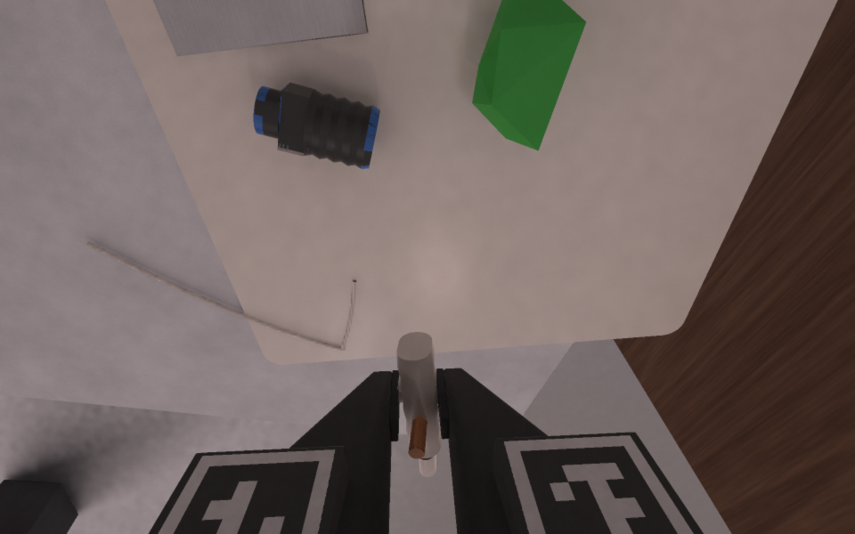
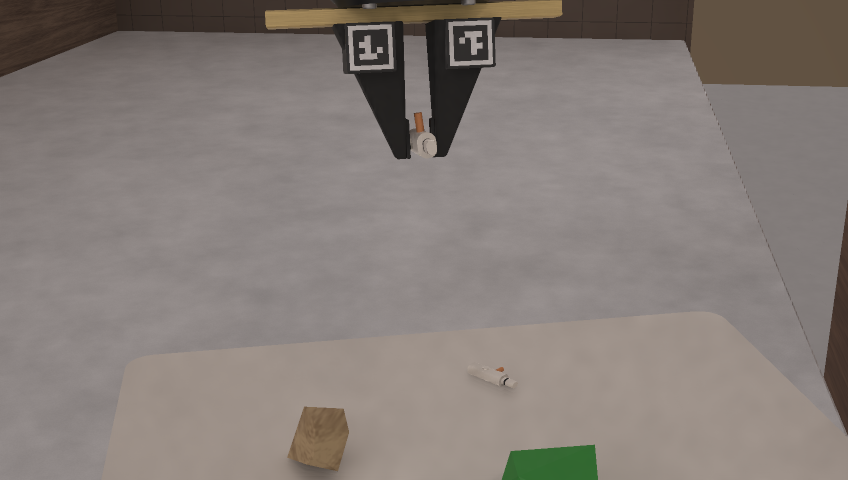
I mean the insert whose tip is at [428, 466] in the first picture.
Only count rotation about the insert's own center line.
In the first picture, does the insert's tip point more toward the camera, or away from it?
Away
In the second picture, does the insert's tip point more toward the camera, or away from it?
Toward
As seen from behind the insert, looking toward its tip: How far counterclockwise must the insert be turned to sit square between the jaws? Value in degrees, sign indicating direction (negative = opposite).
6.2
